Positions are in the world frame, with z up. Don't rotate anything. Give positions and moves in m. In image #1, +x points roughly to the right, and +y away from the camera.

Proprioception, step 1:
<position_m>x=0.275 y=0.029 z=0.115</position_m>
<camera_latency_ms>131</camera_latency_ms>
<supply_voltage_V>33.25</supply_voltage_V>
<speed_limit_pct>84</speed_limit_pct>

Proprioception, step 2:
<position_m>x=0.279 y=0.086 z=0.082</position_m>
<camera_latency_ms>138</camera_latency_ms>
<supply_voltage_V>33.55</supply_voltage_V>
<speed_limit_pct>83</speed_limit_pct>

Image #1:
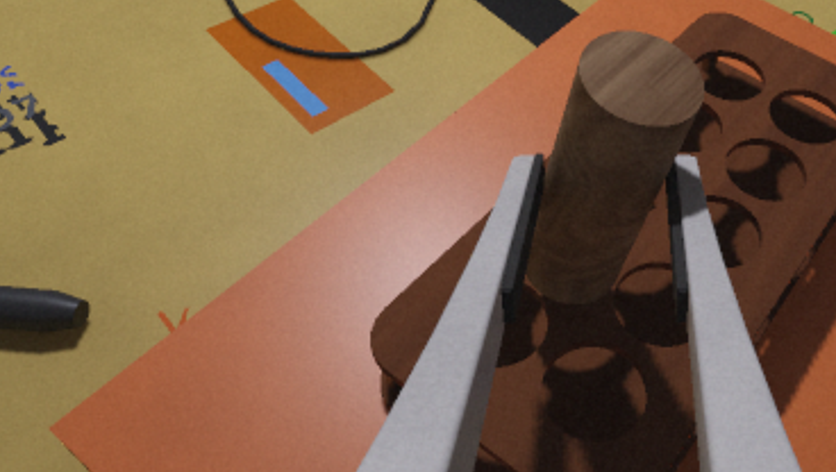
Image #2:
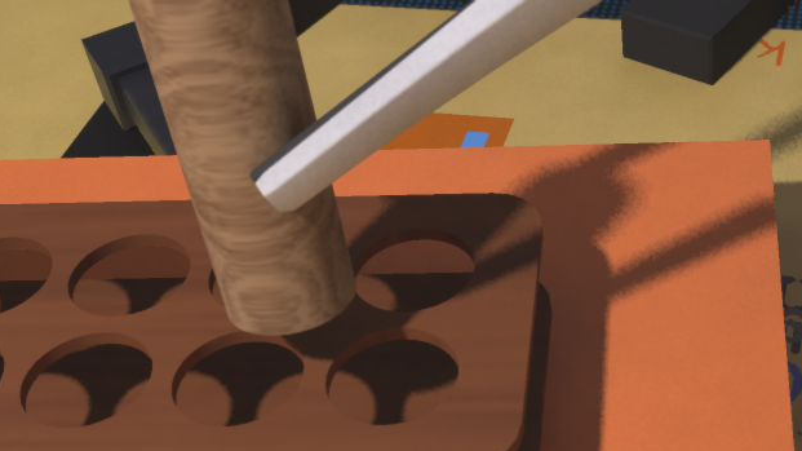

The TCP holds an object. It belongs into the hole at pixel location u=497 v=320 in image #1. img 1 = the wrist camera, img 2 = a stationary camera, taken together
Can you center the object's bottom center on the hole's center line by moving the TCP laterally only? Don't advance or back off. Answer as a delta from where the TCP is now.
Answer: x=-0.014 y=-0.007 z=0.000
